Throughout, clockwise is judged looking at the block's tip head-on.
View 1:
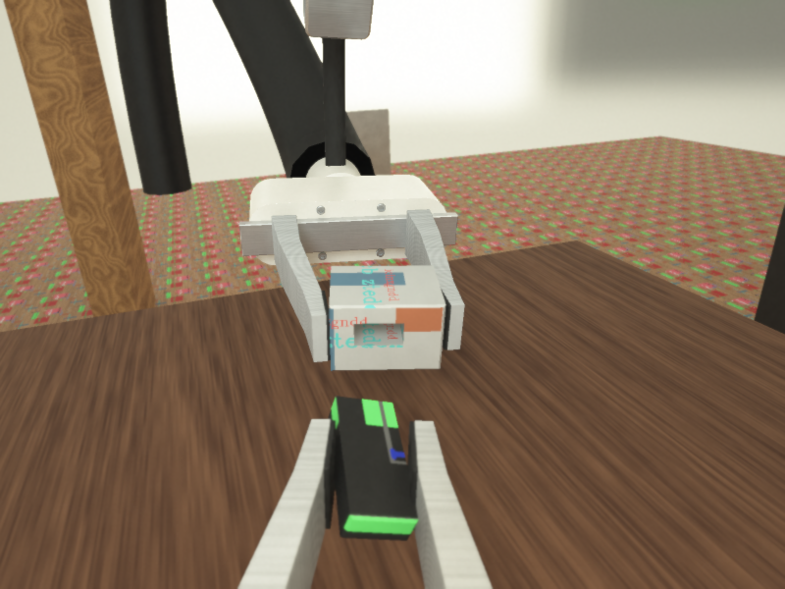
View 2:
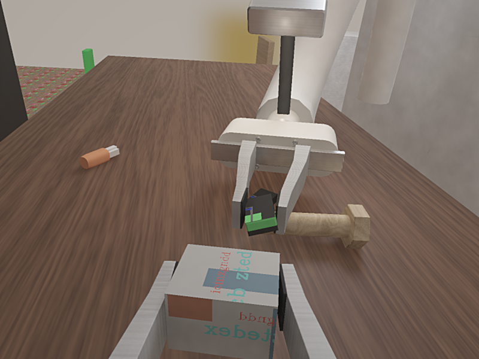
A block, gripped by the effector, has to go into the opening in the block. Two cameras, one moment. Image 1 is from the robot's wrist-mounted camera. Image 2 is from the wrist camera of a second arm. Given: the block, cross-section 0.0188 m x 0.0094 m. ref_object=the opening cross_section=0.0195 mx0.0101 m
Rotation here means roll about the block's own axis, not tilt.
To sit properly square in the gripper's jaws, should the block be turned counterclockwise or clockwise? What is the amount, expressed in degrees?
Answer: clockwise, 17°
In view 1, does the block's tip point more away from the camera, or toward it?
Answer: away
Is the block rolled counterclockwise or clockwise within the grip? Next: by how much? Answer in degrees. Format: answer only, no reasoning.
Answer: counterclockwise, 17°
